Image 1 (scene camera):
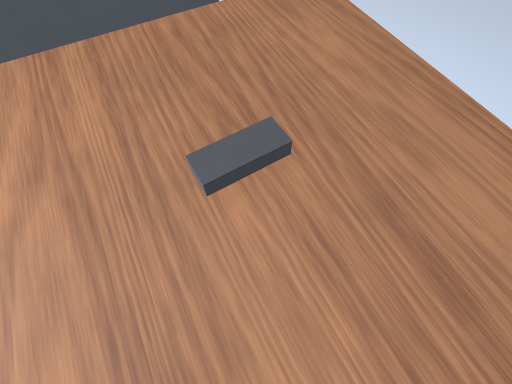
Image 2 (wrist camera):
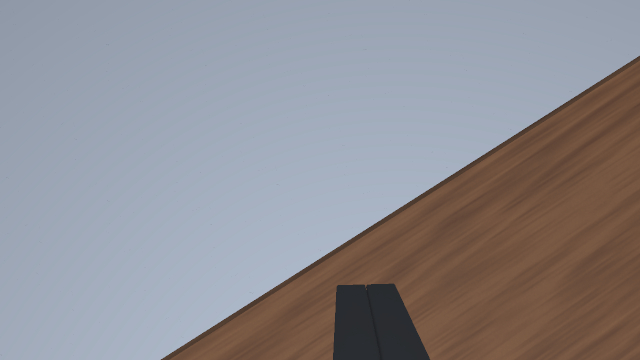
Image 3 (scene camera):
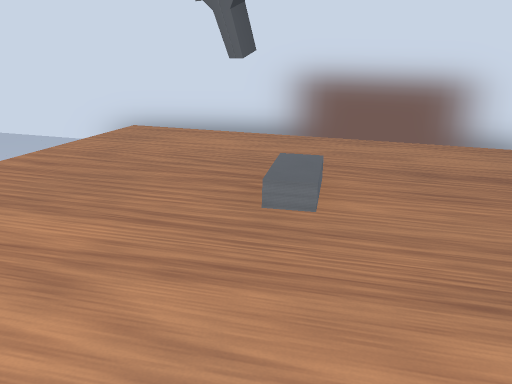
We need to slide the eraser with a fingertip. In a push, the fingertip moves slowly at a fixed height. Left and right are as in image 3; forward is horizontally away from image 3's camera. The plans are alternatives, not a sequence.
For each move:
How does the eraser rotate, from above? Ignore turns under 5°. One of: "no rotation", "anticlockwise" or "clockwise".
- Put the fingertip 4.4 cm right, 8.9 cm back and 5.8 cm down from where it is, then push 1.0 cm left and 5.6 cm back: no rotation
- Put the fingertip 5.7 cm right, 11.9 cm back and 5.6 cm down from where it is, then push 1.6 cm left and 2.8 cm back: no rotation
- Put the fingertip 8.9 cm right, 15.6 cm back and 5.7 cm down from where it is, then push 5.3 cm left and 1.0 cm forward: anticlockwise
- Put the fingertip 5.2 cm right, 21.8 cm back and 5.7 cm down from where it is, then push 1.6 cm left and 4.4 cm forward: clockwise
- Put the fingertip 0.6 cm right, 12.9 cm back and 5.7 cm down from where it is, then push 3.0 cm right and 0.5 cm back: clockwise
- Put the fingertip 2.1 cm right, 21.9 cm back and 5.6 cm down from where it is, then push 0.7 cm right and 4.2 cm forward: no rotation
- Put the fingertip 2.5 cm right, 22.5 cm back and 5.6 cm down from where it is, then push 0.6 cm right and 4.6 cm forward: no rotation
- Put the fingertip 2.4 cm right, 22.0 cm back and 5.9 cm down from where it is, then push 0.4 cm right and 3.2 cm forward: no rotation
